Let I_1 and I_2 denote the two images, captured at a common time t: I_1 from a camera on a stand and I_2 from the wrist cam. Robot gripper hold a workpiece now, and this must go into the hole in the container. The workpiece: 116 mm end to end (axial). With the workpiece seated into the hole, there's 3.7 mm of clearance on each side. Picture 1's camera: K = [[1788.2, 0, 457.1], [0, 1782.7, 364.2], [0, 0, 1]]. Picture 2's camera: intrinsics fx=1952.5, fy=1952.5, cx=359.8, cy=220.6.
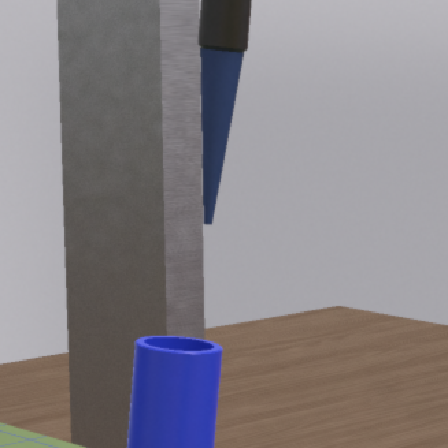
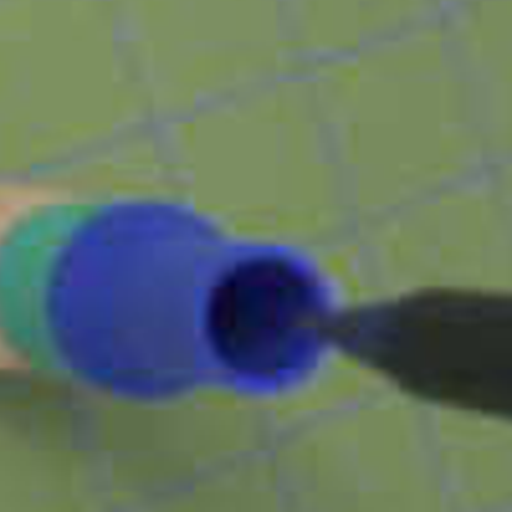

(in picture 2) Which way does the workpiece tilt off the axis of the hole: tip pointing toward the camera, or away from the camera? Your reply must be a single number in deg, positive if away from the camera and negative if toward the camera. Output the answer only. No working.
0

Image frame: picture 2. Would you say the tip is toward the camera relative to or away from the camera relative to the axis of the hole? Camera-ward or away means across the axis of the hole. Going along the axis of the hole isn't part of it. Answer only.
toward

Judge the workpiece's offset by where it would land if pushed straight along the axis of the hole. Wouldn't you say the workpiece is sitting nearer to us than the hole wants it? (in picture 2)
Yes

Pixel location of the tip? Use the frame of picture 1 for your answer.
(207, 224)

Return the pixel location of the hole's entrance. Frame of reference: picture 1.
(179, 343)

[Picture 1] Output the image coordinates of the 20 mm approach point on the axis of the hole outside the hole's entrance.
(185, 270)

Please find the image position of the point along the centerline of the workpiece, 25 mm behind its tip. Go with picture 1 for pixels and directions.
(215, 130)

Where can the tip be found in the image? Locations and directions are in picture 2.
(302, 323)

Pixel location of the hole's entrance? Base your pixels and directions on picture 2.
(263, 319)

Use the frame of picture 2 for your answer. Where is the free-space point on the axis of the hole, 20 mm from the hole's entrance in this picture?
(306, 326)

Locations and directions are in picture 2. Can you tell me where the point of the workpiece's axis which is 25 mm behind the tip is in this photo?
(367, 333)

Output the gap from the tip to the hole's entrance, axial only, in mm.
33.0

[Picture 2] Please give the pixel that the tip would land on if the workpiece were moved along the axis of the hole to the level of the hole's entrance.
(233, 312)

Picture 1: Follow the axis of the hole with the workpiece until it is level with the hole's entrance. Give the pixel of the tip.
(197, 345)
